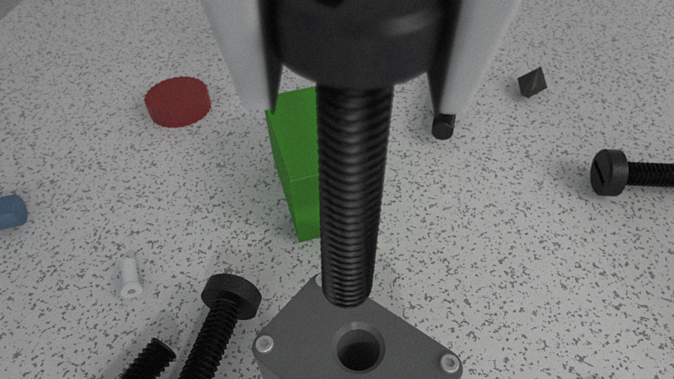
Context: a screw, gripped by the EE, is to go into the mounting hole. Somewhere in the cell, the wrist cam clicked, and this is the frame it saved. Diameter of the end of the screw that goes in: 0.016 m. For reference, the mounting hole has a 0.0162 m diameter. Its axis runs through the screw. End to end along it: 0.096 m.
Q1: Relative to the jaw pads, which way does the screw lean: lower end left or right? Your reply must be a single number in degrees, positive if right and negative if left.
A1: 0
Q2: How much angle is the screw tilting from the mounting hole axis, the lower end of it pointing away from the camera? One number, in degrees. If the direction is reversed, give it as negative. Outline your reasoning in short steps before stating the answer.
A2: Lower end at x=346, y=287
50 mm back along its center line: x=351, y=175
If it were straight, that would be at x=341, y=174
The difference has a component of 1.6 px toward the camera
At about 3.0 px/mm, that's 1.6 / 3.0 = 0.5 mm
Its top leans asin(0.5 / 50) = 1° that way, so its lower end points away from the camera
Final answer: +1
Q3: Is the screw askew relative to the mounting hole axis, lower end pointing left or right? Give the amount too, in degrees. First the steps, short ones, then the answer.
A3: Lower end at x=346, y=287
50 mm back along its center line: x=351, y=175
If it were straight, that would be at x=341, y=174
The difference has a component of 9.5 px right
At about 4.23 px/mm, that's 9.5 / 4.23 = 2.2 mm
Its top leans asin(2.2 / 50) = 3° that way, so its lower end points left
Final answer: 3° left
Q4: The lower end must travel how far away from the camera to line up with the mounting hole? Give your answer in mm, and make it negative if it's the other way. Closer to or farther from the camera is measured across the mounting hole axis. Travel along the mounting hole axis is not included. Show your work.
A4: Lower end at x=346, y=287, mounting hole at x=358, y=347
Gap along the axis ≈ 37.9 mm
Pushed straight in, it lands at x=349, y=341
Its miss has a component of 5.8 px away from the camera
Scale that way ≈ 2.57 px/mm
Offset = 5.8 / 2.57 = 2.3 mm
Final answer: -2.3
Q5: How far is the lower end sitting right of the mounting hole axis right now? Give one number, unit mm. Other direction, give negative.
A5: -3.3
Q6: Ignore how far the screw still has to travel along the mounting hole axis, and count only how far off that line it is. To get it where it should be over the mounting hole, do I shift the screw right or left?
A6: right
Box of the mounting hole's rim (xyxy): [336, 326, 380, 368]
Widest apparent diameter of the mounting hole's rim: 44 px
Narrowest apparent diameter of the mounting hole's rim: 42 px
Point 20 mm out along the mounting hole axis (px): x=357, y=320
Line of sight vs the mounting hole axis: 25°
